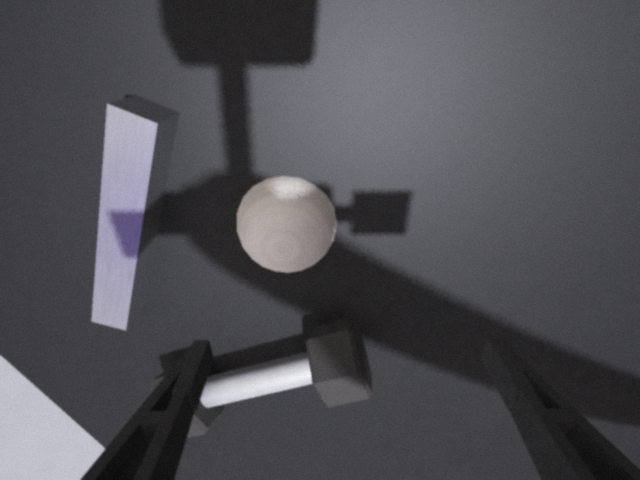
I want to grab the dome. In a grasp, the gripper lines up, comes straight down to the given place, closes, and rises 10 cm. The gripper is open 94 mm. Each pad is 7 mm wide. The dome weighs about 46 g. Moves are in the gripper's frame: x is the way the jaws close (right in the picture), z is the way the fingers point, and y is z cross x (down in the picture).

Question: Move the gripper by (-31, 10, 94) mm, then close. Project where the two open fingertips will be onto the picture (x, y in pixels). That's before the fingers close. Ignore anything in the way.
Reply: (207, 235) and (360, 234)

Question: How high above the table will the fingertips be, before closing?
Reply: 22 mm

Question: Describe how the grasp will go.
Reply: It slips out of the fingers as they lift.

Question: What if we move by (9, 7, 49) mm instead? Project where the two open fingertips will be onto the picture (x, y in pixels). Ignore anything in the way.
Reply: (262, 275) and (454, 275)

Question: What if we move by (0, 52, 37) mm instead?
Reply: (249, 357) and (426, 356)

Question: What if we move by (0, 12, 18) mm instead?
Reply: (229, 332) and (456, 331)

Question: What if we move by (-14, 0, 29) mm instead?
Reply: (197, 293) and (419, 292)

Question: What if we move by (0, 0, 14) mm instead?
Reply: (222, 318) and (466, 317)

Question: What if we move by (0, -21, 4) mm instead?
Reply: (204, 295) and (494, 294)

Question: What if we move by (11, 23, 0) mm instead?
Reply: (251, 389) and (496, 388)

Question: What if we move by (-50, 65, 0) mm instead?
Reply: (127, 446) and (335, 445)
